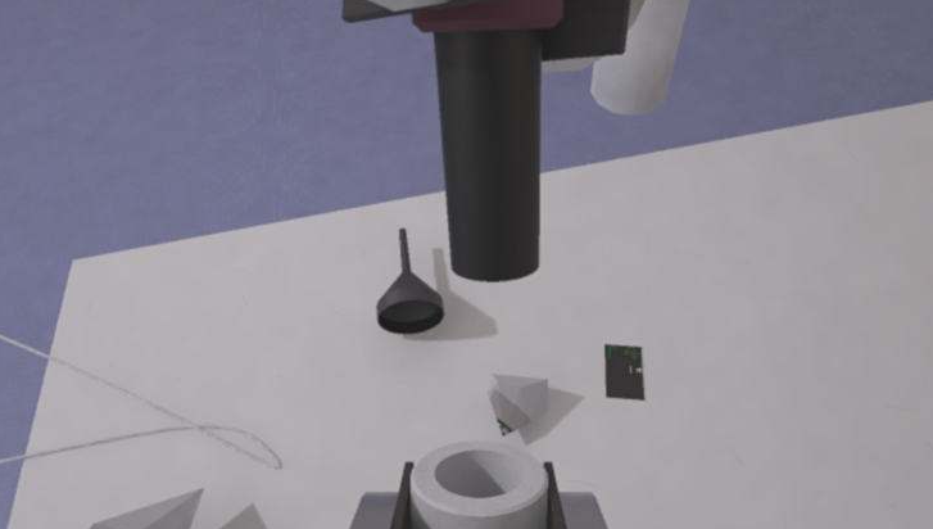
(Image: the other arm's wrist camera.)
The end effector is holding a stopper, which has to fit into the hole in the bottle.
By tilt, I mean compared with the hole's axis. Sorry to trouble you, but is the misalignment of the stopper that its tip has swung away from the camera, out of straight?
Yes

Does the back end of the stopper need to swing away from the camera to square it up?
Yes

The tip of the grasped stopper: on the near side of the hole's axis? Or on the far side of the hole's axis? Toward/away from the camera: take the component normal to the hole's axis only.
Near side

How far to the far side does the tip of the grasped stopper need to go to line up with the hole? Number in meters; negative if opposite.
0.0007

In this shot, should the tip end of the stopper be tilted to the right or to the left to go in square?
It should be tilted to the left.

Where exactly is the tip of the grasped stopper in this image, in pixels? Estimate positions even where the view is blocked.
(495, 264)

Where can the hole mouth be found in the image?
(479, 472)

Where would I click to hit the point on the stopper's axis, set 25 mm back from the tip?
(488, 48)

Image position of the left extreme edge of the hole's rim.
(434, 471)

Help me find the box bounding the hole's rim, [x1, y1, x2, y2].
[434, 450, 523, 498]

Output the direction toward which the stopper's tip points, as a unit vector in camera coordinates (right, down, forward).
[0.04, 0.94, 0.33]

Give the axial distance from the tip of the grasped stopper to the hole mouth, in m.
0.0276 m

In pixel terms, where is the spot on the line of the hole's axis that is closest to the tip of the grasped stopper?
(480, 263)

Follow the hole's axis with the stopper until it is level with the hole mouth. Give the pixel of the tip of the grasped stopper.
(492, 475)

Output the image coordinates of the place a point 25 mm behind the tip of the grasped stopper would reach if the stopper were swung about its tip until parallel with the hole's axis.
(497, 50)
